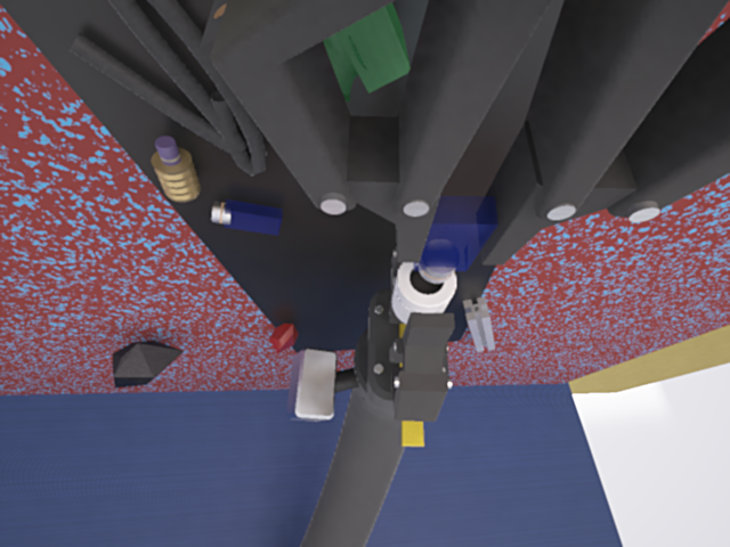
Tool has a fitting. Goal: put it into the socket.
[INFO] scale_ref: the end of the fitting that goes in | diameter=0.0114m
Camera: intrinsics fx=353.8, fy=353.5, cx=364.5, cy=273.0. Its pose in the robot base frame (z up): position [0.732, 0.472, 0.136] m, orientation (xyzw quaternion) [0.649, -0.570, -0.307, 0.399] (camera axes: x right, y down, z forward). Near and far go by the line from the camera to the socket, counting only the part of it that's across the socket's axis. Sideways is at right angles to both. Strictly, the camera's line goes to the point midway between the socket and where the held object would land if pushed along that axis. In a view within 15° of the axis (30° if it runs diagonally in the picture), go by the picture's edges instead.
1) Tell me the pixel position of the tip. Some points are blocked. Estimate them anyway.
(435, 267)
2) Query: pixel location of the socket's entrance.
(426, 278)
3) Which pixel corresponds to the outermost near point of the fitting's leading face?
(430, 281)
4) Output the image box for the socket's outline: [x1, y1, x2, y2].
[410, 264, 442, 293]
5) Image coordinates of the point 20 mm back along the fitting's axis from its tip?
(447, 240)
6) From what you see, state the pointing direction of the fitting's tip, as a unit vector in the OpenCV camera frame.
[0.02, 0.35, 0.94]
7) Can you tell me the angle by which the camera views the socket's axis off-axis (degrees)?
28 degrees
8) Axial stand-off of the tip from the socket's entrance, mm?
15.4 mm
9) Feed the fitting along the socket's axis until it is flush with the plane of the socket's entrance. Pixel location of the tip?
(427, 287)
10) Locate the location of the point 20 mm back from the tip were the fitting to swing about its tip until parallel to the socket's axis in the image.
(449, 233)
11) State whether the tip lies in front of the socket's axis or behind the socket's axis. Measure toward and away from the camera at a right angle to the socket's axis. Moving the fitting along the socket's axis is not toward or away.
In front
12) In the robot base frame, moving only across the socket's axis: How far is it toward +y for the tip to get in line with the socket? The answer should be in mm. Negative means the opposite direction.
-0.1
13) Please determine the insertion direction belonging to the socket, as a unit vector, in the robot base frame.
[-0.99, -0.15, -0.04]
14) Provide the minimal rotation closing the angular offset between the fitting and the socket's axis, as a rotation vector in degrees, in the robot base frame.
[-1, 7, -2]
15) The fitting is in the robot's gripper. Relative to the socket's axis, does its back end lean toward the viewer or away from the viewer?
Toward
